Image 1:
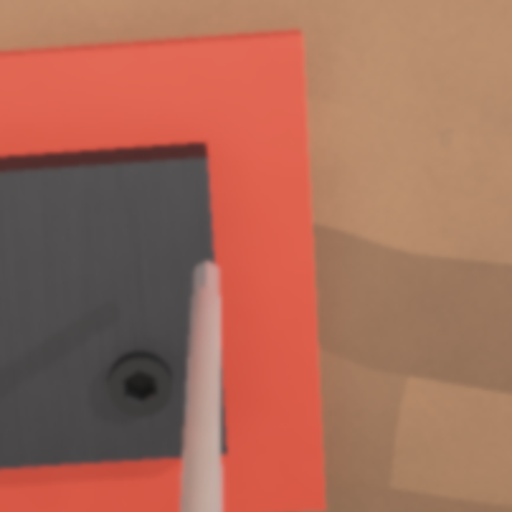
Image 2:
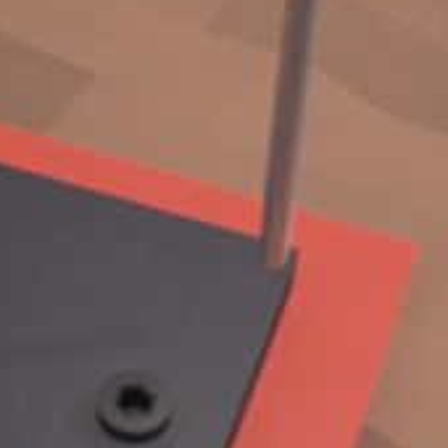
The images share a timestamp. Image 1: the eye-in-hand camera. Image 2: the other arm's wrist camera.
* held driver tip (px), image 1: (206, 273)
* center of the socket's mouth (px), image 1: (140, 388)
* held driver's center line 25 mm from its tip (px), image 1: (204, 349)
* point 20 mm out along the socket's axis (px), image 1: (139, 461)
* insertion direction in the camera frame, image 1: [0.02, -0.27, 0.96]
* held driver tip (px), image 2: (271, 259)
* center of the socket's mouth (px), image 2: (134, 400)
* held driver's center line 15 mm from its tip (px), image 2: (284, 152)
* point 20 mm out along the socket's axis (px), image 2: (143, 276)
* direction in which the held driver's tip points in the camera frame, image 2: [-0.03, 0.58, 0.81]
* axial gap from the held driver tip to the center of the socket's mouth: 7.5 mm
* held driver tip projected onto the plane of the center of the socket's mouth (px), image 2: (263, 304)
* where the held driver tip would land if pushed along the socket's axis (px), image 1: (204, 252)
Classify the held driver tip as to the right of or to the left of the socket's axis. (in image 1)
right
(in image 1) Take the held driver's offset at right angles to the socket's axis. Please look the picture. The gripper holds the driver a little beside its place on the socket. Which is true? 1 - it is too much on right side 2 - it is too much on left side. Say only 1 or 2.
1
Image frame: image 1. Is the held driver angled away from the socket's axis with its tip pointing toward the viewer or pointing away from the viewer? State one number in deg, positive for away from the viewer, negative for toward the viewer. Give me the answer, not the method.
2
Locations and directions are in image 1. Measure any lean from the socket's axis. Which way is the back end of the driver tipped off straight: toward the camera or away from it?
The back end is tipped toward the camera.
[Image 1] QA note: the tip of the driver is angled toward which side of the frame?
Right
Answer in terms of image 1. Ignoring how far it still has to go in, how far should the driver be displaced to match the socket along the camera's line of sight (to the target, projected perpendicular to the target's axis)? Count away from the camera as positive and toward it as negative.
+17.3 mm
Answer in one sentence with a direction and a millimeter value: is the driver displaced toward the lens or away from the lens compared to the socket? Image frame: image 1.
It is displaced 17.3 mm toward the lens.
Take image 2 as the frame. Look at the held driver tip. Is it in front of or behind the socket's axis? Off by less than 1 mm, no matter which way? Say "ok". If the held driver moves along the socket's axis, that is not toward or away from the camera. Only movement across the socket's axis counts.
behind
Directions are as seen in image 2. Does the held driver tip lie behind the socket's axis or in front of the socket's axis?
behind
